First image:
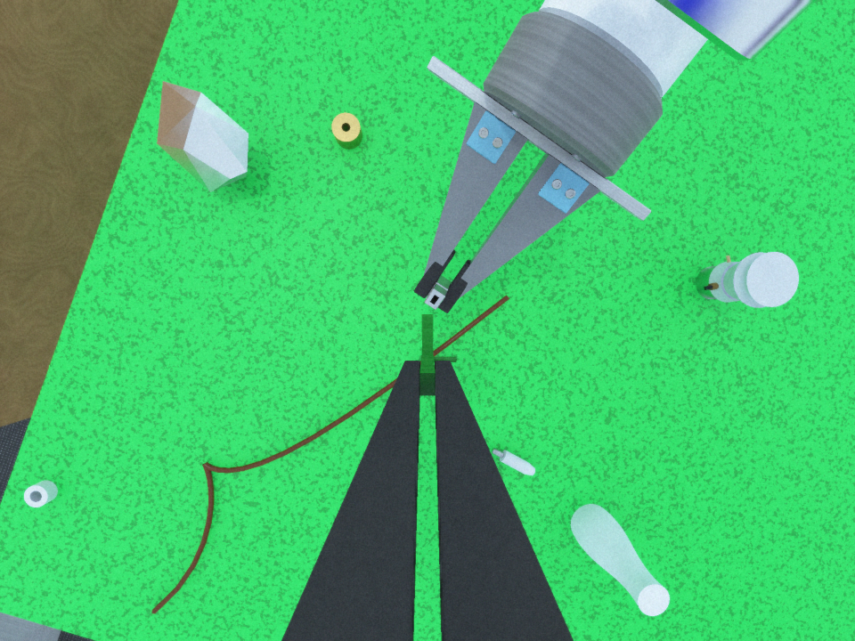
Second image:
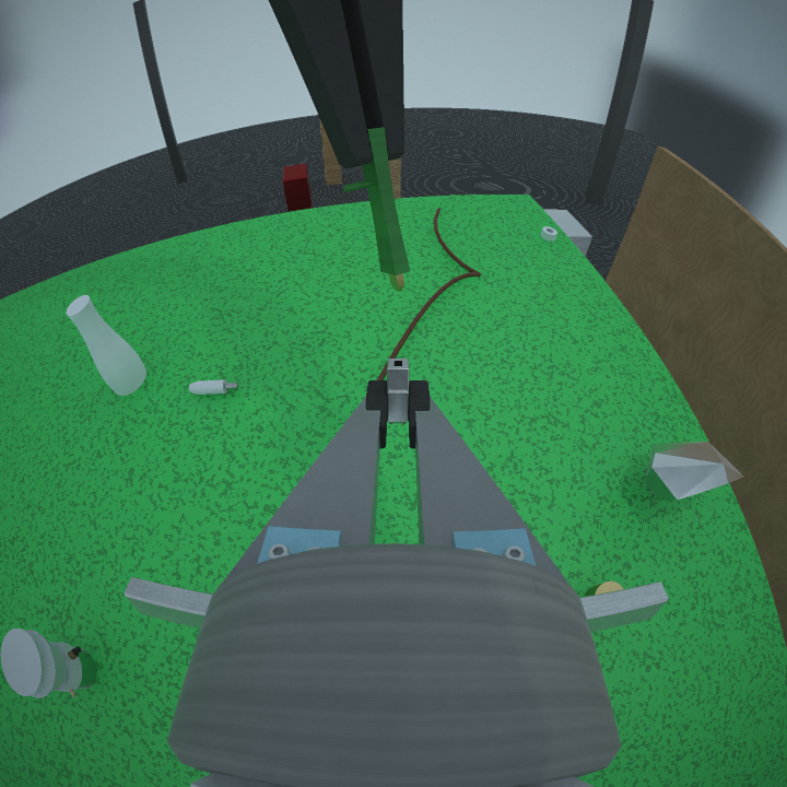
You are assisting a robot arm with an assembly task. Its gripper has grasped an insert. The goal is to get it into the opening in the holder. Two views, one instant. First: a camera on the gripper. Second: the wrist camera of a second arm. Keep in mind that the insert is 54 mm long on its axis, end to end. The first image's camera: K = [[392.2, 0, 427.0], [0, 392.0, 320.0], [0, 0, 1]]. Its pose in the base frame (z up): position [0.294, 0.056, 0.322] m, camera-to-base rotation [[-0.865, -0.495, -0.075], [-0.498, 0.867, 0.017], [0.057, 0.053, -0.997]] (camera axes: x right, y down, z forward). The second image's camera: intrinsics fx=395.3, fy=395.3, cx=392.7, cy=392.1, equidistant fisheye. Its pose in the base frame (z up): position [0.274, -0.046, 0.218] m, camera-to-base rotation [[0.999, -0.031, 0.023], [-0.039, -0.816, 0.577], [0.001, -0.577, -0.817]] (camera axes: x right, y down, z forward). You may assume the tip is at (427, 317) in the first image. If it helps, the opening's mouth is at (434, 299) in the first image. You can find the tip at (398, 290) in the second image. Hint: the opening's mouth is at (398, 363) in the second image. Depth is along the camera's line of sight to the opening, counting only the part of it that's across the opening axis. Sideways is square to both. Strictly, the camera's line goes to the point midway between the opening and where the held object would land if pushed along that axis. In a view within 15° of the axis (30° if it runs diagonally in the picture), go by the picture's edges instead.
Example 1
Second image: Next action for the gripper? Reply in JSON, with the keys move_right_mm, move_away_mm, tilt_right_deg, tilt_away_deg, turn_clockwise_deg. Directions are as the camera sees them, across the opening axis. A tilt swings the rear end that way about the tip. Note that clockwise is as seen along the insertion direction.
{"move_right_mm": 0.0, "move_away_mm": 3.7, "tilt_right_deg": 10, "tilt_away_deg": 6, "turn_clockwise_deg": 31}
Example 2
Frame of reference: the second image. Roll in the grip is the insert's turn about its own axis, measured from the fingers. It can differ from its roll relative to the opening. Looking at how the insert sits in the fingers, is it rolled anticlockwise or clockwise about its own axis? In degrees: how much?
Hard to tell from this view: somewhere between 15.0° clockwise and 14.0° anticlockwise. I'd look again from closer, or from another side.
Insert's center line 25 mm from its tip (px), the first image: (427, 343)
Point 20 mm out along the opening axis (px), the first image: (427, 315)
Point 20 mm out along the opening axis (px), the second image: (398, 310)
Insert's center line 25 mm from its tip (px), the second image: (385, 218)
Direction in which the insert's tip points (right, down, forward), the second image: [0.17, 0.83, 0.53]
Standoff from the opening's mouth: 28.1 mm
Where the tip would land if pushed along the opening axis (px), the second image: (398, 366)
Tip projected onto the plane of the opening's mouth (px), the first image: (437, 294)
